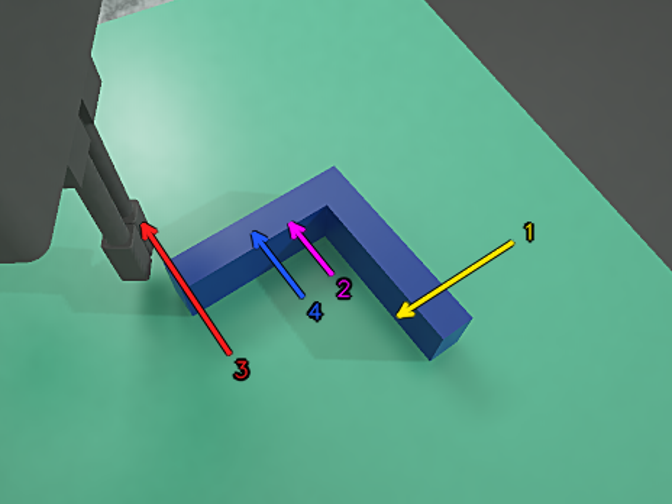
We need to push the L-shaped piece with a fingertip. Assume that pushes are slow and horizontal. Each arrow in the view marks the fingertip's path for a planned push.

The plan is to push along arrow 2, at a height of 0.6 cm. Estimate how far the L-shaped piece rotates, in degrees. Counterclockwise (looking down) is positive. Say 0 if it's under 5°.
0
